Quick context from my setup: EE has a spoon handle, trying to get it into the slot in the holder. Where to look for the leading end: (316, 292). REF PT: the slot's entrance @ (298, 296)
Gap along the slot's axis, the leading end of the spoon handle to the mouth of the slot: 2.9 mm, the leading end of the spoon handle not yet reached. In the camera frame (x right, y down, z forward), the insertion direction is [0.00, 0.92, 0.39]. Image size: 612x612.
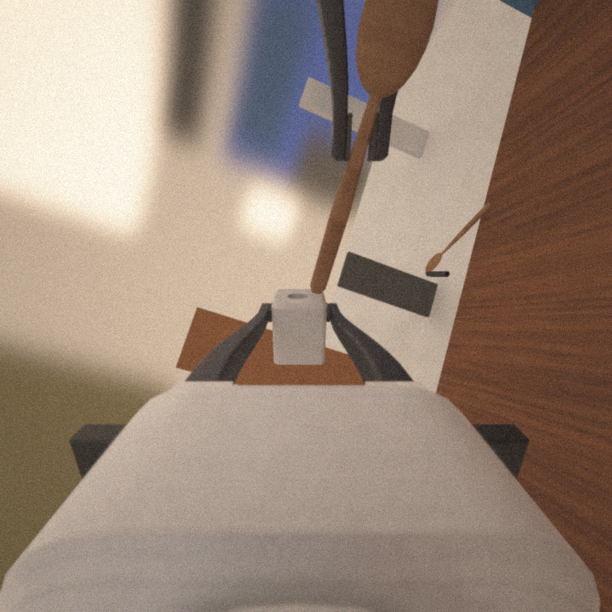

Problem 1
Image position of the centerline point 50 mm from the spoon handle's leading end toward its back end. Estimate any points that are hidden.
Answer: (341, 209)

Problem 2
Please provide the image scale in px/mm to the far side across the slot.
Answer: 0.6

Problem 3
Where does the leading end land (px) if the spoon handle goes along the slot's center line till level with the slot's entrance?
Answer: (316, 296)

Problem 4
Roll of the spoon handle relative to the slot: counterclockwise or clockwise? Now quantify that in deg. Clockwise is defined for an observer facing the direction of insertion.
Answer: Hard to tell from this view: somewhere between 10 degrees clockwise and 20 degrees counterclockwise. I'd look again from closer, or from another side.

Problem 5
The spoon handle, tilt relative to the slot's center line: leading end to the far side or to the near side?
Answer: far side

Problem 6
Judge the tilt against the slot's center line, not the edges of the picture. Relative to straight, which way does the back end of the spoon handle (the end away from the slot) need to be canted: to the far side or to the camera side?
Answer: Far side

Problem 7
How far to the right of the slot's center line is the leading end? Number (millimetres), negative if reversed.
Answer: 11.1

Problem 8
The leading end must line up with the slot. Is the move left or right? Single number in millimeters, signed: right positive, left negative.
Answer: -11.1

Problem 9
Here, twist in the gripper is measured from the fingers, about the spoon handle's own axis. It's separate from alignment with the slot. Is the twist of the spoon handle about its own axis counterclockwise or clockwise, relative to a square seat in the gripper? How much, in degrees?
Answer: Hard to tell from this view: somewhere between 17 degrees clockwise and 12 degrees counterclockwise. A closer look or another angle would help.

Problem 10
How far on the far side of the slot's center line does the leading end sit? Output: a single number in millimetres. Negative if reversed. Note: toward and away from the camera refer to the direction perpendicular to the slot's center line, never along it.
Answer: -0.7

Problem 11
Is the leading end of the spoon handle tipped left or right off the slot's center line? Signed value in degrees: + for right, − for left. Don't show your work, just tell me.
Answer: -13
